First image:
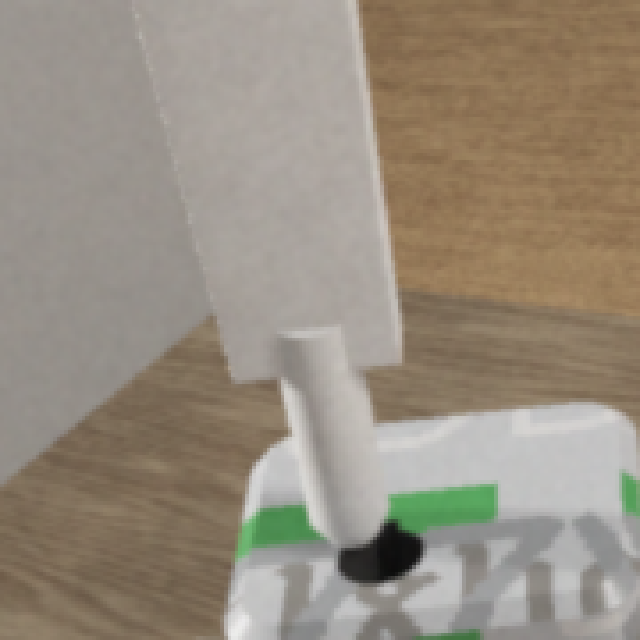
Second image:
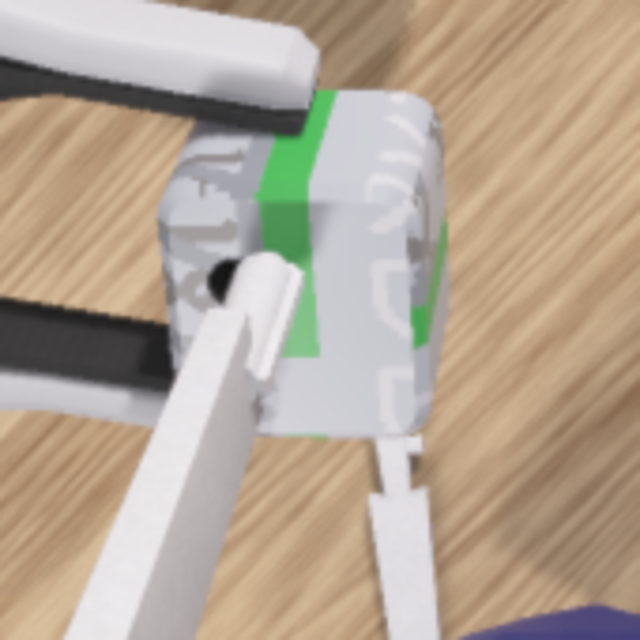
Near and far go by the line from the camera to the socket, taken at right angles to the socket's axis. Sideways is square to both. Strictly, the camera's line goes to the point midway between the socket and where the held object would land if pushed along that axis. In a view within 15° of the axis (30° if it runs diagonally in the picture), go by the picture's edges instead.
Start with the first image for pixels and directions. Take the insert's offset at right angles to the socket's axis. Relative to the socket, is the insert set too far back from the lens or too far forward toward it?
Too far back from the lens, 2.6 mm.

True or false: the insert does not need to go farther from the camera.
True

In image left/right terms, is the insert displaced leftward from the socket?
Yes

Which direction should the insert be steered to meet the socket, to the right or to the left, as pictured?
It should be steered to the right.

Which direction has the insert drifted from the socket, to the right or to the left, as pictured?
It has drifted to the left.
